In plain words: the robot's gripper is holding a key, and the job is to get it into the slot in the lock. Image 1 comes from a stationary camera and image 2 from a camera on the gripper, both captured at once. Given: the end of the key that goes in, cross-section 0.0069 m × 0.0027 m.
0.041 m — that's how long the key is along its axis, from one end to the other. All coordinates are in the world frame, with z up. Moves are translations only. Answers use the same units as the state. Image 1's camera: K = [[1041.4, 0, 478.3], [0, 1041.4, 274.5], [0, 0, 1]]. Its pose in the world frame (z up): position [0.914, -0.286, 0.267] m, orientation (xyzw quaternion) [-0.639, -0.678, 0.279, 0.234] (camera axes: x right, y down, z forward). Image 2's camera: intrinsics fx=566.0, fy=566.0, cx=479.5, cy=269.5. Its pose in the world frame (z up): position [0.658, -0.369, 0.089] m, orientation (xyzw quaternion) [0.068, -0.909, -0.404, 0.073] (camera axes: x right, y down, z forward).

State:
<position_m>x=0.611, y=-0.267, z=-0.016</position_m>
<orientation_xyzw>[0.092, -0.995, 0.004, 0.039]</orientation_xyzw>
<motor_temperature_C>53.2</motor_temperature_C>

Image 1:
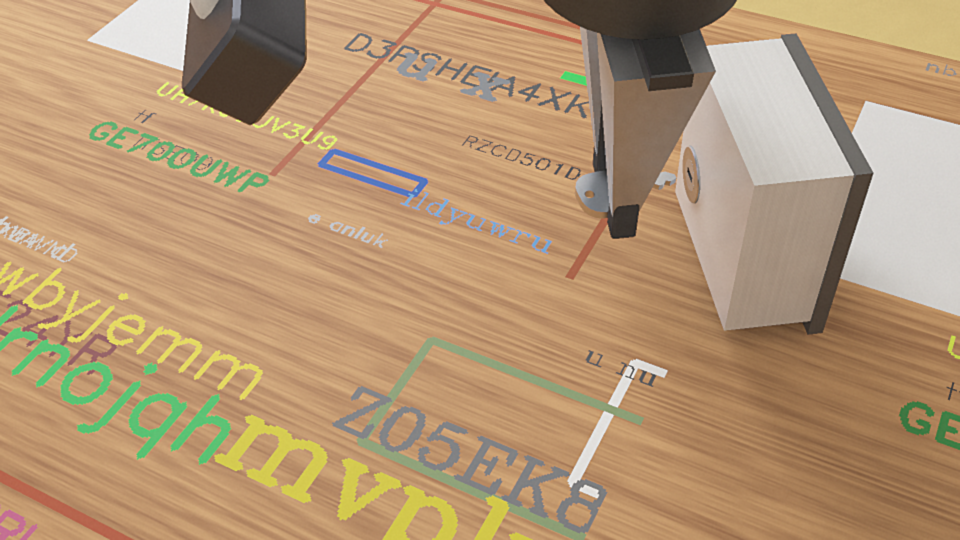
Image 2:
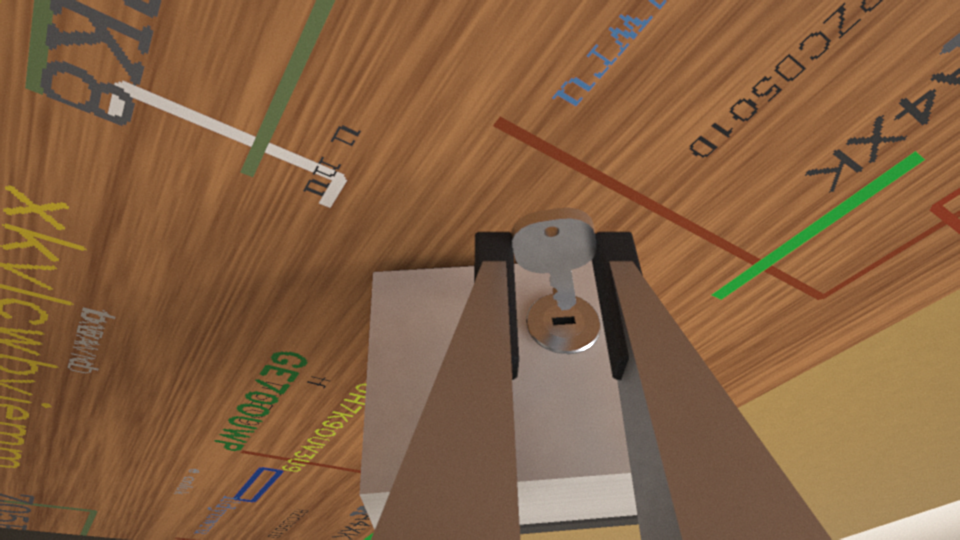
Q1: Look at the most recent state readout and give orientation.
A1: [0.092, -0.995, 0.004, 0.039]
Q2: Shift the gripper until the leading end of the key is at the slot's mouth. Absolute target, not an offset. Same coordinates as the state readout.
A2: x=0.610, y=-0.261, z=-0.015
